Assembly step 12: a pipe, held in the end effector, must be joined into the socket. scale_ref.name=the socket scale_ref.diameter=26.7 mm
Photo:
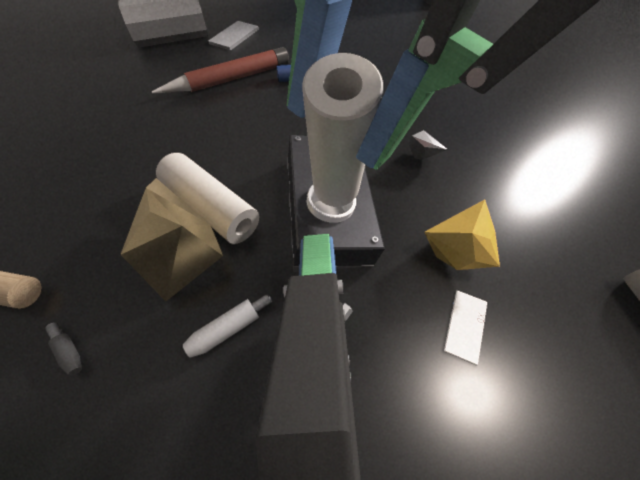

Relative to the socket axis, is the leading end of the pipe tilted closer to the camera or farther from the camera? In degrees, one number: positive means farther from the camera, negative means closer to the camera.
20
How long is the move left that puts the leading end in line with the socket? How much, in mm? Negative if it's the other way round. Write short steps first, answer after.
Leading end at (336, 185), socket at (332, 197)
Gap along the axis ≈ 11.9 mm
Pushed straight in, it lands at (332, 198)
Its miss has a component of 0.6 px right
Scale that way ≈ 1.64 px/mm
Offset = 0.6 / 1.64 = 0.4 mm
So: 0.4
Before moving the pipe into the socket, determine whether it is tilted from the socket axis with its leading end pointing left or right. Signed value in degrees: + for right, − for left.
5
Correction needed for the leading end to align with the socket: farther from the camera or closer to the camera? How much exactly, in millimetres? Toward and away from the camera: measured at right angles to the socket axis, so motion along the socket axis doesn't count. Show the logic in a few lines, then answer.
Leading end at (336, 185), socket at (332, 197)
Gap along the axis ≈ 11.9 mm
Pushed straight in, it lands at (332, 198)
Its miss has a component of 1.3 px closer to the camera
Scale that way ≈ 1.22 px/mm
Offset = 1.3 / 1.22 = 1.1 mm
So: 1.1 mm farther
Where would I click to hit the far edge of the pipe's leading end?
(341, 165)
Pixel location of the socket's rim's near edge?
(327, 213)
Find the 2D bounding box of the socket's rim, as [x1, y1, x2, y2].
[310, 181, 353, 214]
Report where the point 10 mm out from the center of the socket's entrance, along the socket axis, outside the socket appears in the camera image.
(335, 186)
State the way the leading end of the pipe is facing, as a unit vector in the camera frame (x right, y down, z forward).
[0.03, 0.25, 0.97]
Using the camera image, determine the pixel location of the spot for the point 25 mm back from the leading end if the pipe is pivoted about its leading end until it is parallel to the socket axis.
(346, 151)
